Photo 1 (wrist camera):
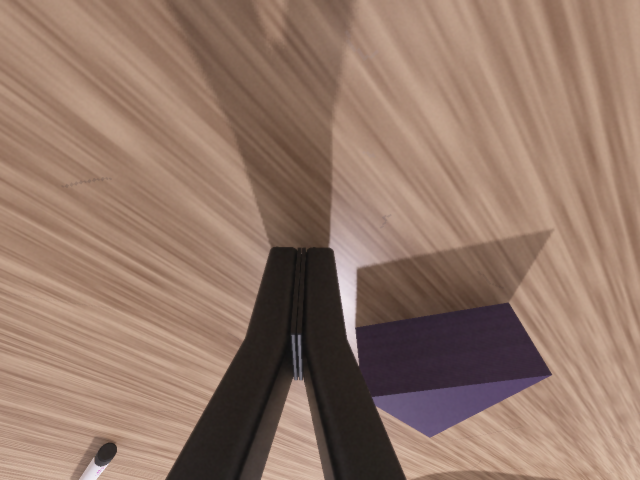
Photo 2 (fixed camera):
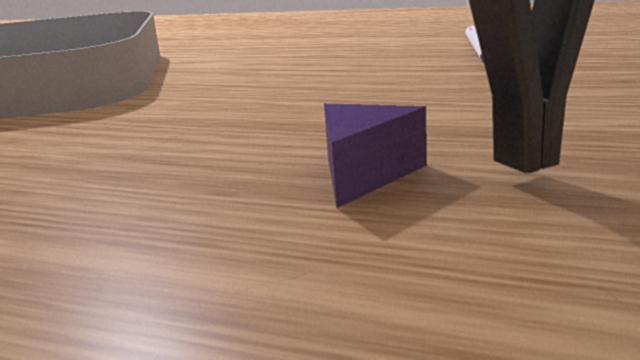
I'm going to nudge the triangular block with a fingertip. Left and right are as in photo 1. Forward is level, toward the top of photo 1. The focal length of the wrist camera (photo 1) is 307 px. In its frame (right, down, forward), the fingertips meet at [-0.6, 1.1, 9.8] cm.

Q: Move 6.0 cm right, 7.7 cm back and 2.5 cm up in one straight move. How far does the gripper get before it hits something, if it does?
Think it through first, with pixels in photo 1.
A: Path of the gripper's tip: [302, 272] to [451, 447]
Height above the table: 0.9 cm to 3.4 cm
After 3.9 cm, a finger hits the triangular block at [394, 395].
Answer: About 3.9 cm
